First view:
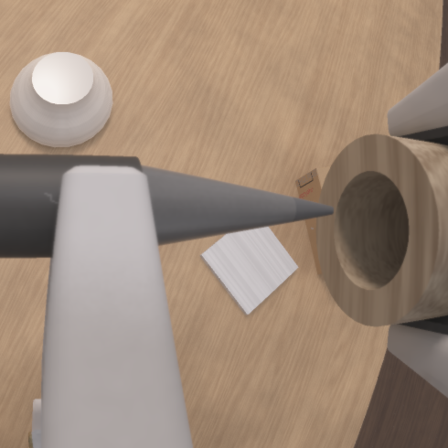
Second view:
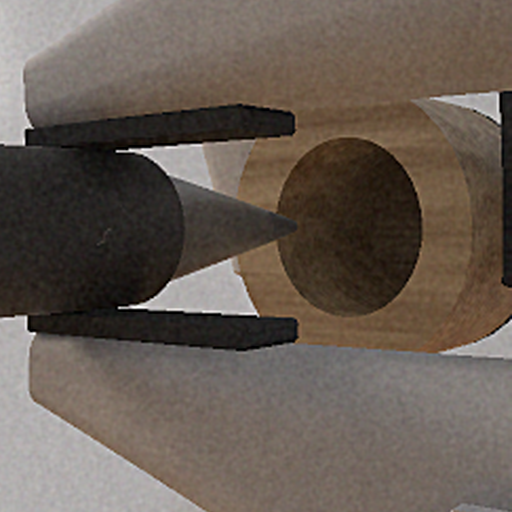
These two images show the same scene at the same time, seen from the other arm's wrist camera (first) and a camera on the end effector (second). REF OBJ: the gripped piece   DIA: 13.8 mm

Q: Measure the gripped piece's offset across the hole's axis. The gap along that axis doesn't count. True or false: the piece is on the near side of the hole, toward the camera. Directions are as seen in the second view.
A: False
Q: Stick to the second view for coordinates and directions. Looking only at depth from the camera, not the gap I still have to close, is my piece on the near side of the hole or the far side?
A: It's on the far side.
